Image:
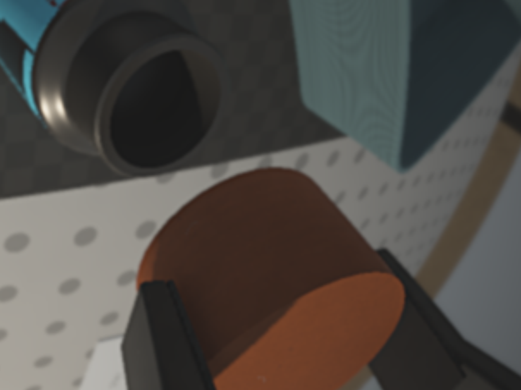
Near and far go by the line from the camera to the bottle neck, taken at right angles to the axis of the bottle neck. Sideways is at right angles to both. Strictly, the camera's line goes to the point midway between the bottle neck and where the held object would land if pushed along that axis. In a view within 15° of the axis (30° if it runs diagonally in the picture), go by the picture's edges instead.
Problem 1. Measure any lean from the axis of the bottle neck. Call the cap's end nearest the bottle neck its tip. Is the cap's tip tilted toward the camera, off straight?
No.
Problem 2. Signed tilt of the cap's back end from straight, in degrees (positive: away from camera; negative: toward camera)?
-10°
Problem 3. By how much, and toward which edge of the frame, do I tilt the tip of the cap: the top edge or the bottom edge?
7° toward the bottom edge
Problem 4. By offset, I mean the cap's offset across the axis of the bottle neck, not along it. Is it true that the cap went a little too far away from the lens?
Yes
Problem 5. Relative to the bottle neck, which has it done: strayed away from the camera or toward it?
away
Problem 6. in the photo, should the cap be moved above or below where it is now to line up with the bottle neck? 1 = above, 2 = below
1
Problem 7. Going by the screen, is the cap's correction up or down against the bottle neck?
The correction is up on the screen.
